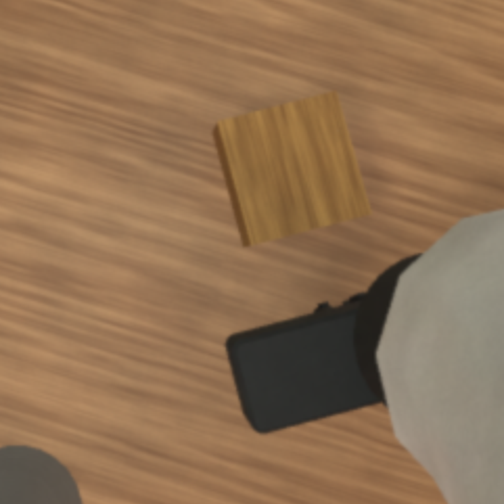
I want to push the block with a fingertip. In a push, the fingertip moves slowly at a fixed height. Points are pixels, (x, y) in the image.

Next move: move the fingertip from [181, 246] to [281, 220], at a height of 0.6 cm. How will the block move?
It slides, and turns counterclockwise by about 35° (seen from above).
